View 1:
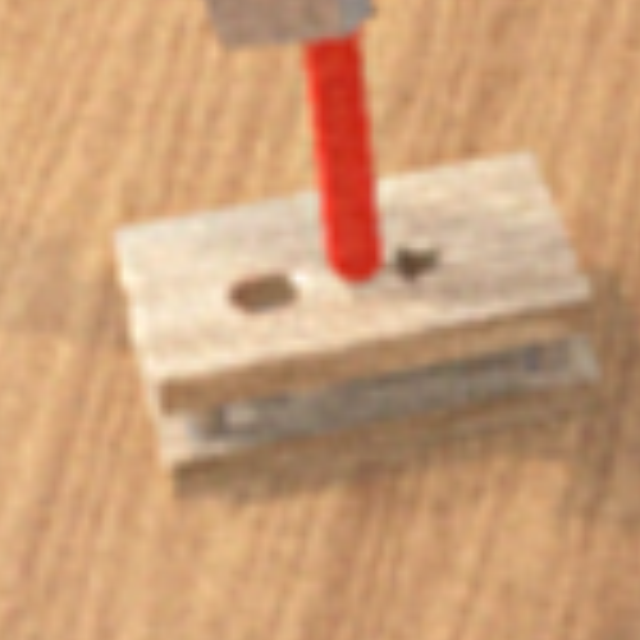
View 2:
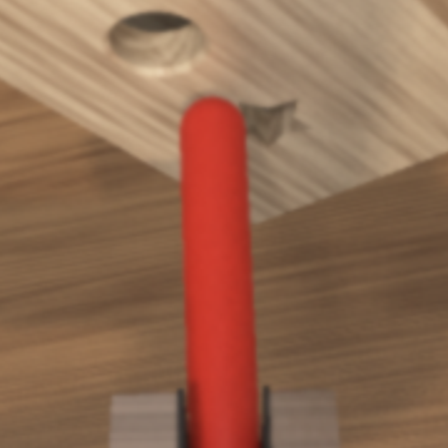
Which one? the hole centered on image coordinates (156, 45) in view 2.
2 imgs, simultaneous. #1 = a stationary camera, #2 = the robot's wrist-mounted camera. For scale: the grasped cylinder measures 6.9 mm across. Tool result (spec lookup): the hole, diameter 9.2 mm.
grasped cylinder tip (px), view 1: (357, 280)
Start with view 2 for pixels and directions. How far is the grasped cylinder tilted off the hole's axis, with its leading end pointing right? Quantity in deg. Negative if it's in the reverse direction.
-1
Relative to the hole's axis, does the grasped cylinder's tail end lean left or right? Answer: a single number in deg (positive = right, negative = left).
1
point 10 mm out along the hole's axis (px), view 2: (156, 136)
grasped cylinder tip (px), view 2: (211, 101)
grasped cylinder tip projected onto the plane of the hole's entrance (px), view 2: (211, 100)
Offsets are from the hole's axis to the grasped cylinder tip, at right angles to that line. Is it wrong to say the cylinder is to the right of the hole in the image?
No
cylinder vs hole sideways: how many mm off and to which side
5.5 mm, right
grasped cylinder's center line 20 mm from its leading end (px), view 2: (218, 279)
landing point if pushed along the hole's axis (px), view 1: (357, 281)
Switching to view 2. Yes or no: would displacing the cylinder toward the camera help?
Yes
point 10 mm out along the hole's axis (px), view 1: (255, 218)
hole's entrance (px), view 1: (266, 291)
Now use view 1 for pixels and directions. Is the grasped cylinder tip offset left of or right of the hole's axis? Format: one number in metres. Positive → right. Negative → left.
0.0109
